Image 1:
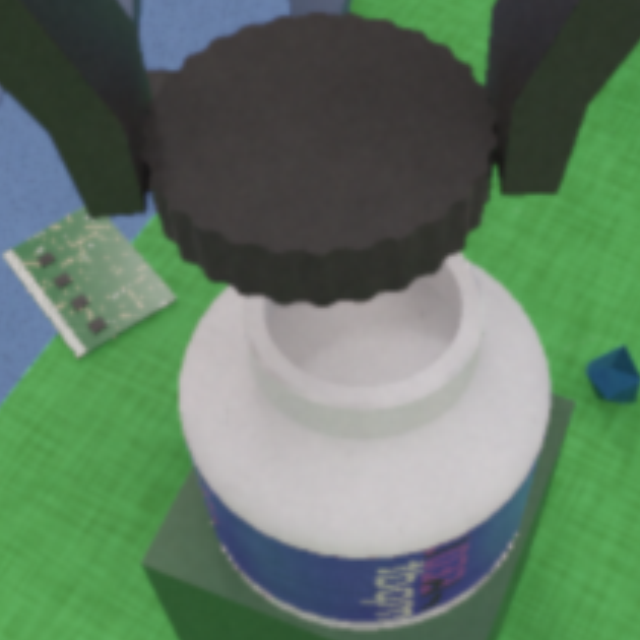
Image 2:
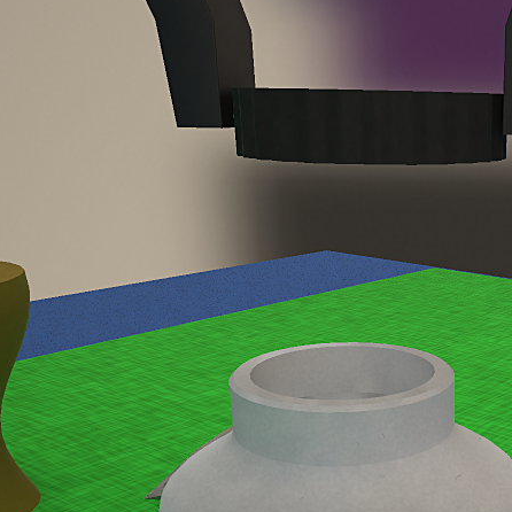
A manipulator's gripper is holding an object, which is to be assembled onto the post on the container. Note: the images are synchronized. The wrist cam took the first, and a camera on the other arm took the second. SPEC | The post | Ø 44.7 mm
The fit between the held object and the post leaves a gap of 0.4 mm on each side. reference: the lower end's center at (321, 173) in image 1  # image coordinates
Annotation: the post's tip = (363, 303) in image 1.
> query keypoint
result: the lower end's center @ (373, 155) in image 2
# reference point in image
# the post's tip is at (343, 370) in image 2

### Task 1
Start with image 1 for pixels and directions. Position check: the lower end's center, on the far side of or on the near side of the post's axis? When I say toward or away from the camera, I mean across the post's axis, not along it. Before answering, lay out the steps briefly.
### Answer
Image 1: lower end at (321, 173), post at (363, 303)
Image 2: lower end at (373, 155), post at (343, 370)
Let g be the gap along the axis, d the offset away from image 1's camera, and s the offset to the right in image 1
s ≈ -5.9 mm
In image 1 it looks 19.6 mm out along the axis: 0.6 g + 0.8 d + 0.02 s = 19.6
In image 2 it looks 40.8 mm out along the axis: 0.96 g - 0.29 d + 0.07 s = 40.8
Solving: g = 41.1 mm, d = -6.2 mm
Final answer: near side
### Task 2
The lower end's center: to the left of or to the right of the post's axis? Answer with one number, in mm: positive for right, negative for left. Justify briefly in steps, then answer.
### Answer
Lower end at (321, 173), post at (363, 303)
Gap along the axis ≈ 41.1 mm
Pushed straight on, it lands at (331, 332)
Its miss has a component of 32.7 px left
Scale that way ≈ 5.53 px/mm
Offset = 32.7 / 5.53 = 5.9 mm
Final answer: -5.9
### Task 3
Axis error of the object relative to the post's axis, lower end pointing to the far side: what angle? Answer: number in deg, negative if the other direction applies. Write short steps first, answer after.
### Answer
If it were straight, the object would be seen about 44° from end-on
It's seen about 44° from end-on
Its back end leans 44 - 44 = 0°
Final answer: 0
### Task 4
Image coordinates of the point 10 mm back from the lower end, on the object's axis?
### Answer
(318, 125)
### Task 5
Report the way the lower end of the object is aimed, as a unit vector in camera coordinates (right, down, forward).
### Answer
[0.03, 0.44, 0.90]
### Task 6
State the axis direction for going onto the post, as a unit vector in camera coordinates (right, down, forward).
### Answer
[0.03, 0.44, 0.90]
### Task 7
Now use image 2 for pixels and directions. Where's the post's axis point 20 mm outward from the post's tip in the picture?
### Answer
(339, 271)
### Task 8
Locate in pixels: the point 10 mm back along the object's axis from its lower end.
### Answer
(372, 99)
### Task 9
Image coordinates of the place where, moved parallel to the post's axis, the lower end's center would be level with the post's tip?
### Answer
(378, 362)
